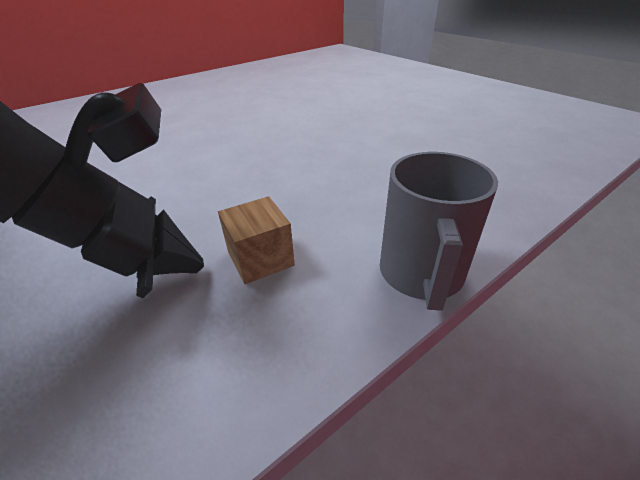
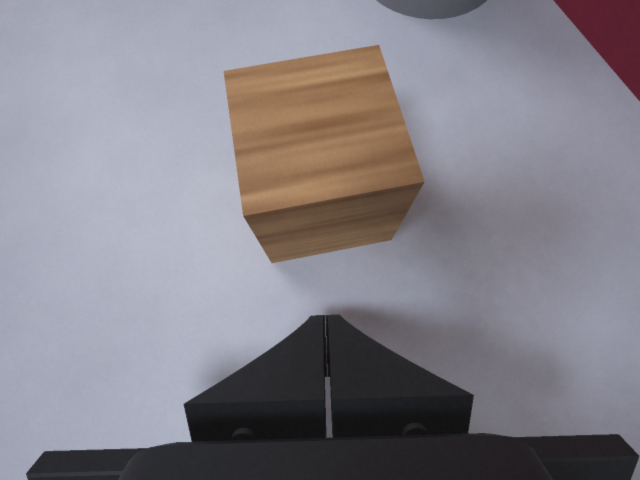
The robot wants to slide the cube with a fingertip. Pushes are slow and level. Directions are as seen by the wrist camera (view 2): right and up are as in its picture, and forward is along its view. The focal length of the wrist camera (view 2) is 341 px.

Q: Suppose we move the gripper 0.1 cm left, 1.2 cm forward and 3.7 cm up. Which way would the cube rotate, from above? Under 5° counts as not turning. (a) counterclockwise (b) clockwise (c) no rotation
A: c

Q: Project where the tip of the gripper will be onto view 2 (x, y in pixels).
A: (321, 229)

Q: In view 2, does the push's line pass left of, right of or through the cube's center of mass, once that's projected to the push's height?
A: Through it
